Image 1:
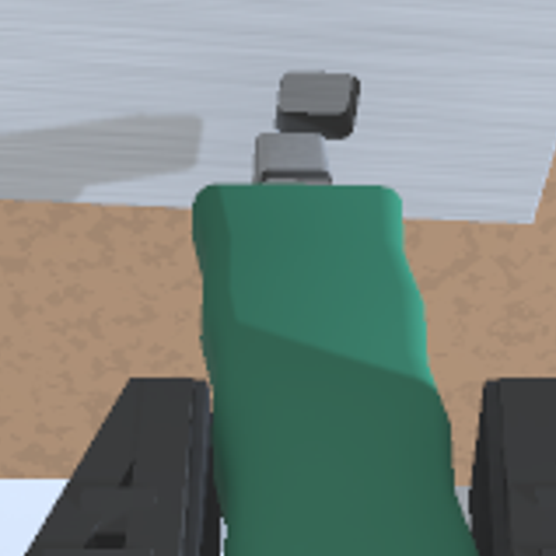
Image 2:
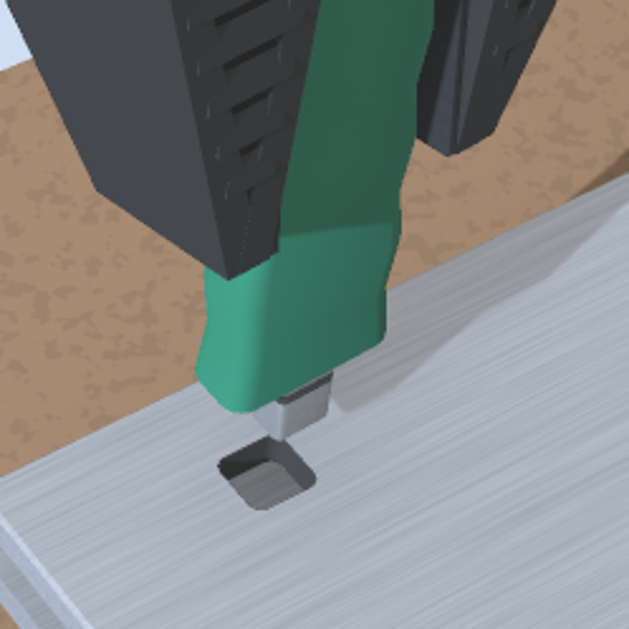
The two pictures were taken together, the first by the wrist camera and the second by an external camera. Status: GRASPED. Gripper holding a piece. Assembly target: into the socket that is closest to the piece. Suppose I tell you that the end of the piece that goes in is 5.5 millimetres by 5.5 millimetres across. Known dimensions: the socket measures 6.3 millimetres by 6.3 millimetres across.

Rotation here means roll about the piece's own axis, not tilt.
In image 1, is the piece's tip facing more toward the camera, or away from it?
away
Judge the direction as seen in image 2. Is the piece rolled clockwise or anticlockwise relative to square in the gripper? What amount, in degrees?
clockwise, 6°
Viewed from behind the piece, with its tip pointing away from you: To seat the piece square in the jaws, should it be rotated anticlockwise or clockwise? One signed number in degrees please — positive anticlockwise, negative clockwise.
6
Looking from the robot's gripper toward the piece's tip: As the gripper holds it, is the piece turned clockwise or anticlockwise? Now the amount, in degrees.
clockwise, 6°
